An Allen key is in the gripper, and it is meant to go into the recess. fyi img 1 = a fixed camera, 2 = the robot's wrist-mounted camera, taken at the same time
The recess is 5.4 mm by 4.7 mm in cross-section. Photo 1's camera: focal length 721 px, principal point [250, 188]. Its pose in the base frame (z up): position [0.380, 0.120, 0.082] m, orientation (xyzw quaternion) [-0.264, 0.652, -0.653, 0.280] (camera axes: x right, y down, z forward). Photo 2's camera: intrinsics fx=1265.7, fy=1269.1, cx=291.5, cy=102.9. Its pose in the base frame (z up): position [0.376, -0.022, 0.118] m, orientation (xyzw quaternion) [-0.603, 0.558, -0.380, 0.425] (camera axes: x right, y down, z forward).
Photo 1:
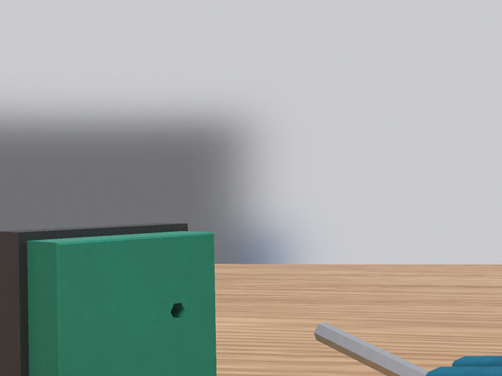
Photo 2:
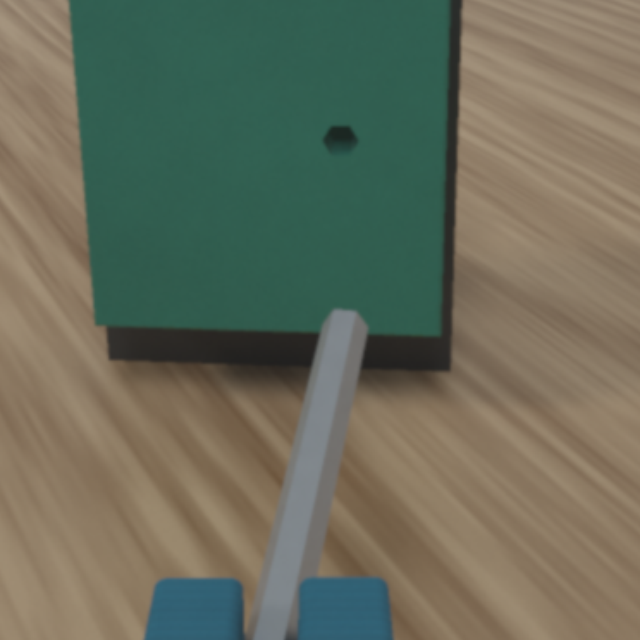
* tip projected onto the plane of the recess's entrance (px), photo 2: [363, 141]
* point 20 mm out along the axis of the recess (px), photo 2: [332, 199]
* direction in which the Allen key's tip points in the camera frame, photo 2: [0.19, -0.53, 0.83]
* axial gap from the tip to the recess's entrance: 51.2 mm
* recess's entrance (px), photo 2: [340, 140]
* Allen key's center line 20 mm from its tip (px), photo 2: [313, 467]
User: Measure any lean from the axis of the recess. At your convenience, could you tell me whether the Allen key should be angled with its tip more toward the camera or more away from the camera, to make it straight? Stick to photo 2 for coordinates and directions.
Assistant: Away
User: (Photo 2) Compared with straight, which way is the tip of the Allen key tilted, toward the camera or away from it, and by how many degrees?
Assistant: Toward the camera, 12°
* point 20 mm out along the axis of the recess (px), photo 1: [224, 318]
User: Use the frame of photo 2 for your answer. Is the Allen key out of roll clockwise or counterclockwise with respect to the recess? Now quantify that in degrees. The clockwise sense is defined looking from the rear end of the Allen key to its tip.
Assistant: 0°
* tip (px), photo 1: [320, 330]
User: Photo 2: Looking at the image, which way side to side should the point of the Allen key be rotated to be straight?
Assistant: Left
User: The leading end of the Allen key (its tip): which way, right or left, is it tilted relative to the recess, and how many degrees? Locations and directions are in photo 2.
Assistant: Right, 5°
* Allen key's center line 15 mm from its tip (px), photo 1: [365, 352]
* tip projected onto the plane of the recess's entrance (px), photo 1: [186, 310]
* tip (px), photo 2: [346, 323]
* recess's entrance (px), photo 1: [177, 311]
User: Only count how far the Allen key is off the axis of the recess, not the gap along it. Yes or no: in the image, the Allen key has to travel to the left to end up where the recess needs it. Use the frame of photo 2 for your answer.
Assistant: Yes
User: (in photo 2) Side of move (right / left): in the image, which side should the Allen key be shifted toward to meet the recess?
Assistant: Left
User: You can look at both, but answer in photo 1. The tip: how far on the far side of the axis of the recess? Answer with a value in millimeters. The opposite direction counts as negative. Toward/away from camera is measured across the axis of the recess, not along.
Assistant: 3.2
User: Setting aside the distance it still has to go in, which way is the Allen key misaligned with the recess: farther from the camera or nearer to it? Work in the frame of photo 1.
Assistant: Farther
